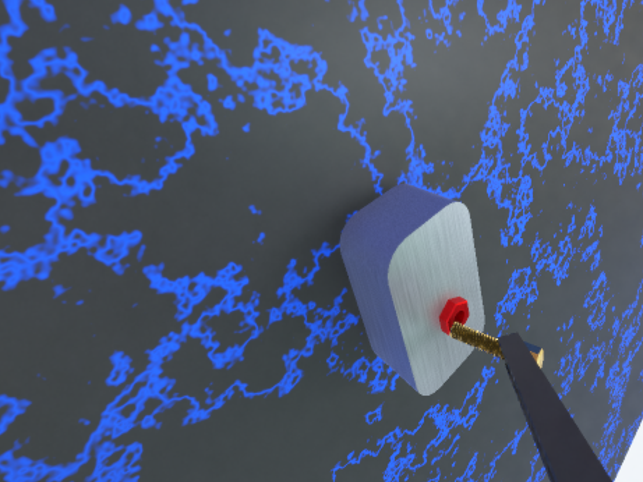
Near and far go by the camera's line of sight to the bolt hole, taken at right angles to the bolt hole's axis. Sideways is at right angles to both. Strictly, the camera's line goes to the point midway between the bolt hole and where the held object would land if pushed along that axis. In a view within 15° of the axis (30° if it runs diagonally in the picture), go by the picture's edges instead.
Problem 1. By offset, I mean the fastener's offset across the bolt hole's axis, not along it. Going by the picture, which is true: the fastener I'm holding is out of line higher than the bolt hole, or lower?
lower
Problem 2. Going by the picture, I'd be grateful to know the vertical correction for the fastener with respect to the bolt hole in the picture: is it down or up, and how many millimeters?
Up, 4 mm
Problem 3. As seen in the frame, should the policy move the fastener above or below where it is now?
Above
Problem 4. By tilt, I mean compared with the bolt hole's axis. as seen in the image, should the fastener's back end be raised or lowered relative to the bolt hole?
it should be lowered.
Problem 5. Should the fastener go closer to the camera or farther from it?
Farther
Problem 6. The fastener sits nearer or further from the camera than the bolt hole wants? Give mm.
Nearer, 2 mm.
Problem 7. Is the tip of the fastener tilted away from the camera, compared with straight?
No
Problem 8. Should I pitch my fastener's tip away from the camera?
Yes.
